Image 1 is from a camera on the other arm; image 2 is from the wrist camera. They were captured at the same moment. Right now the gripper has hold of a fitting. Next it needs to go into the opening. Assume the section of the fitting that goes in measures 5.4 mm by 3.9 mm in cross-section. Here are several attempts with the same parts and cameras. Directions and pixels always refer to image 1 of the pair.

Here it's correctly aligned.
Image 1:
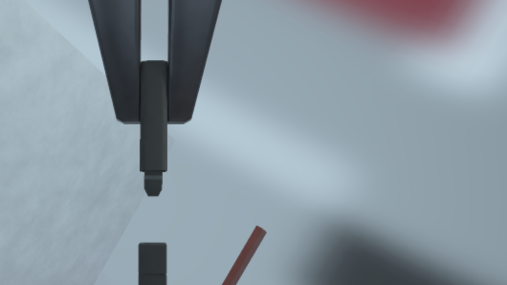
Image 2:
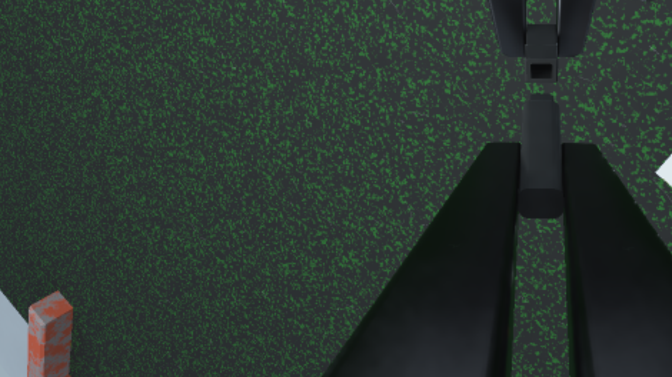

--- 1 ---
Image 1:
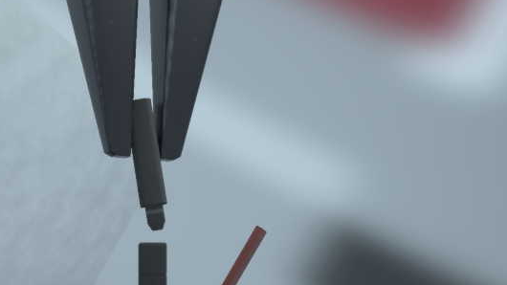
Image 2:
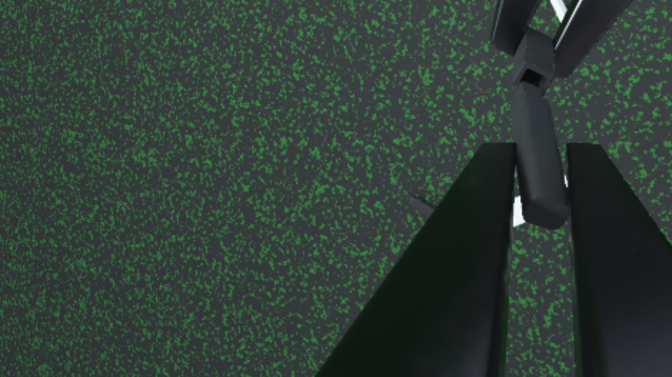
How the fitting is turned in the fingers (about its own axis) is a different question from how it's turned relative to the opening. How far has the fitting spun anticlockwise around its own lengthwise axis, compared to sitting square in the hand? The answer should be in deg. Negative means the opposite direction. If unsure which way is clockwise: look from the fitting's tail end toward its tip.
-28
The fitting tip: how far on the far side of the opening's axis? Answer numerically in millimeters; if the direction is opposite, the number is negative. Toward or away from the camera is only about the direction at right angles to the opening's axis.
0.7
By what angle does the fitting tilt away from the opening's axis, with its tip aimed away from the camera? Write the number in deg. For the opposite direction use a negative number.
-5
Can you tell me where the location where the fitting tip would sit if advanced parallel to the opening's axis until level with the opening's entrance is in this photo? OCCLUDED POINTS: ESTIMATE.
(157, 242)

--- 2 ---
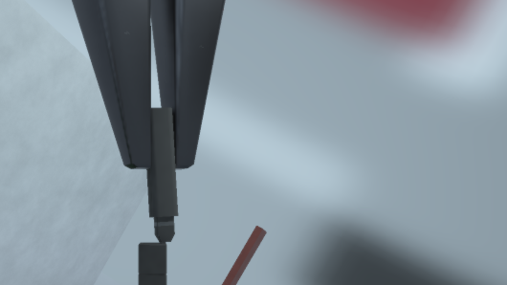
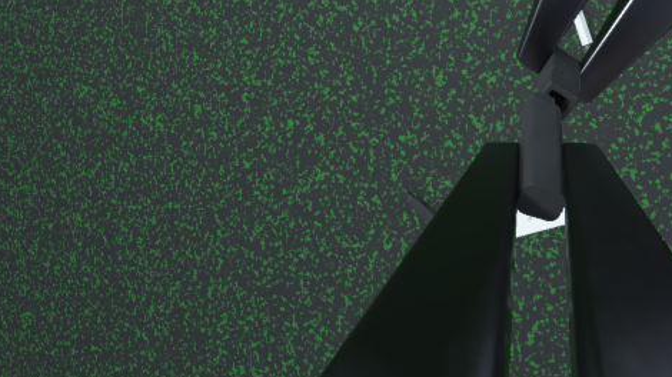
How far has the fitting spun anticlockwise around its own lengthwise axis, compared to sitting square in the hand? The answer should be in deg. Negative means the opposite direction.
-19
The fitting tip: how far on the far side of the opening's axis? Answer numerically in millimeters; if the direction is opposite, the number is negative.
1.2
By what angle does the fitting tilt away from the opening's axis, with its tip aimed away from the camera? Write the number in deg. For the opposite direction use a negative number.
0
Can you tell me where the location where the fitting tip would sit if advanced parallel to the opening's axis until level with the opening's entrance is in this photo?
(165, 242)
